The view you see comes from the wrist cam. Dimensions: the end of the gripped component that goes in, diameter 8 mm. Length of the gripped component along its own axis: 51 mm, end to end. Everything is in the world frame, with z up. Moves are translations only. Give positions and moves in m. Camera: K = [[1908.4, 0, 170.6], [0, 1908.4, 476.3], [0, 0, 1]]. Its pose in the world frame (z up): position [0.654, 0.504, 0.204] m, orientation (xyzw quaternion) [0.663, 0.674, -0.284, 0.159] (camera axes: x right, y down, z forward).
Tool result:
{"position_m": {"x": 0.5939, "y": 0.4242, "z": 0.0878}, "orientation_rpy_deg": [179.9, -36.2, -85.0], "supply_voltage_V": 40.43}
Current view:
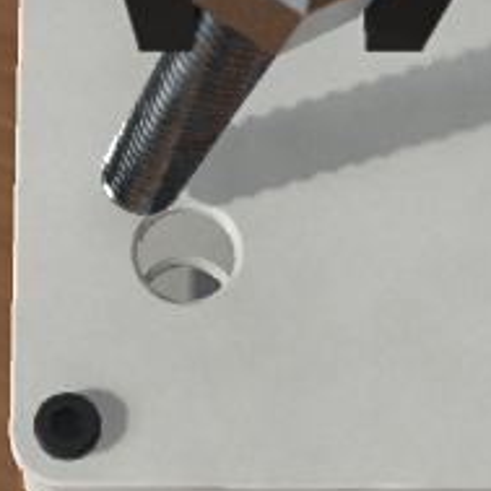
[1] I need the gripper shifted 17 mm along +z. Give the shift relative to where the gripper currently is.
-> {"x": 0.0000, "y": 0.0000, "z": 0.0170}

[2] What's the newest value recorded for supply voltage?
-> 40.43 V
